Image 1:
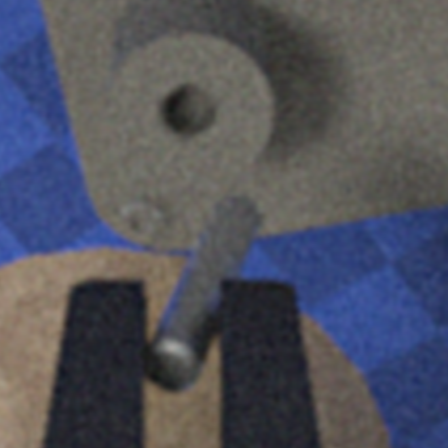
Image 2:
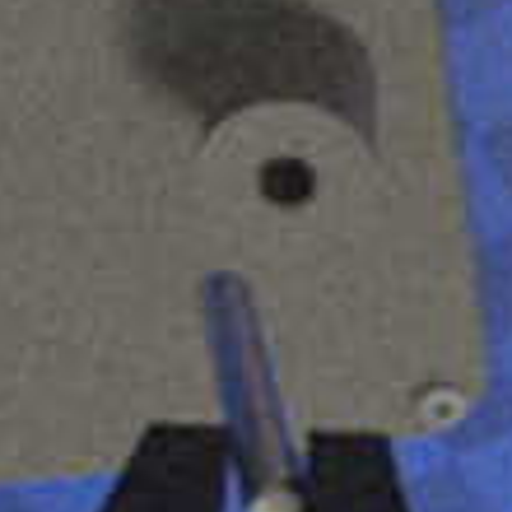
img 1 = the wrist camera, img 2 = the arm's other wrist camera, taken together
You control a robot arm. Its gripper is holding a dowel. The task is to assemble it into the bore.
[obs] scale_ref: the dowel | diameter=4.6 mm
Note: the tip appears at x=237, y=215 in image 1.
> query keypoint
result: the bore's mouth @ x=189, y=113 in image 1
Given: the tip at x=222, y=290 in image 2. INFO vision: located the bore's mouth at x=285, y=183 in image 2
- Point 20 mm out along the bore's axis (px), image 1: x=189, y=198
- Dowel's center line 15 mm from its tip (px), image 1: x=203, y=291
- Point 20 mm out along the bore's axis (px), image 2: x=275, y=302
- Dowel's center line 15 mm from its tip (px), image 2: x=249, y=397
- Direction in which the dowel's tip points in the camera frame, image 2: [-0.14, -0.54, 0.83]
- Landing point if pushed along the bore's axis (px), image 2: x=238, y=167
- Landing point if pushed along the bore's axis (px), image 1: x=232, y=126

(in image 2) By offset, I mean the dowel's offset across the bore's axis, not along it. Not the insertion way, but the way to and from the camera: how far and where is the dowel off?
1.1 mm too close to the camera

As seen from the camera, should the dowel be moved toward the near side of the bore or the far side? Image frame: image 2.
far

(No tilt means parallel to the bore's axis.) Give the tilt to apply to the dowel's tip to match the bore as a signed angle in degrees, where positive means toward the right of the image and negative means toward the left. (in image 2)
+12°

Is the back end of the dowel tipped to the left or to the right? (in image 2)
right

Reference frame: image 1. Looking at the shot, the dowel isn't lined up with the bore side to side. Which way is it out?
Right

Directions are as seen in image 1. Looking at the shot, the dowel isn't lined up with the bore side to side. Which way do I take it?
Left
